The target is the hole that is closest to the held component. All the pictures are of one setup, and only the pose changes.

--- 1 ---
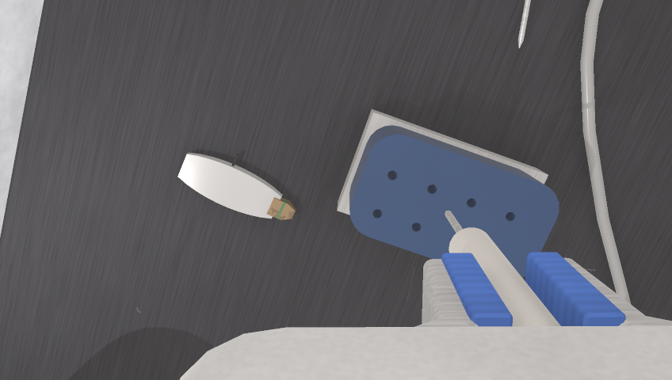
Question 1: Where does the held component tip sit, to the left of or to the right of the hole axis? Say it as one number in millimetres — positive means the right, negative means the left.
0.0

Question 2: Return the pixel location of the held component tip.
[446, 210]

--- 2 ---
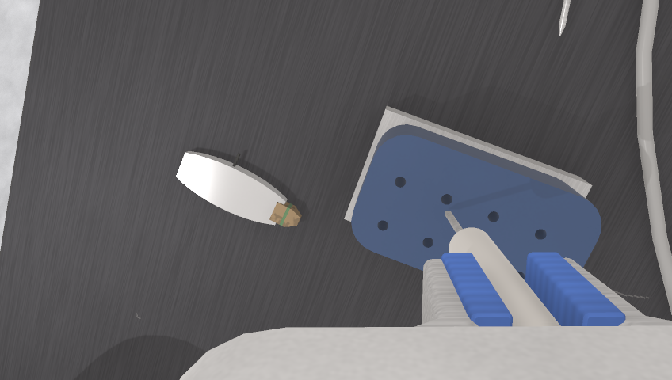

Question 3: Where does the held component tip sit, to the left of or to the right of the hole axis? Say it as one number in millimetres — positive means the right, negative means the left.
-1.2

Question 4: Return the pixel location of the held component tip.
[446, 210]

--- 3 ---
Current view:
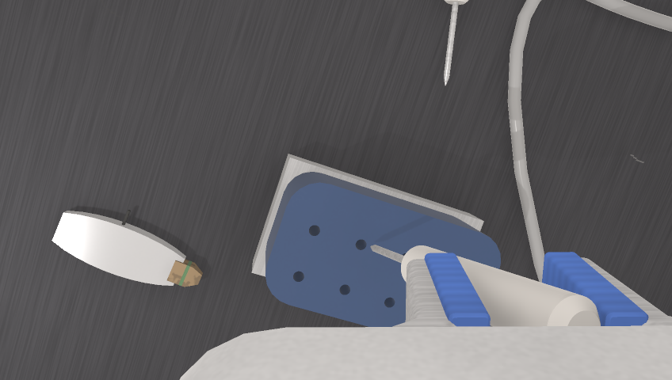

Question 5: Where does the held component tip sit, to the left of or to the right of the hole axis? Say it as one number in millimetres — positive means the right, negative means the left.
2.8

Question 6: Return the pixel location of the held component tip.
[370, 246]
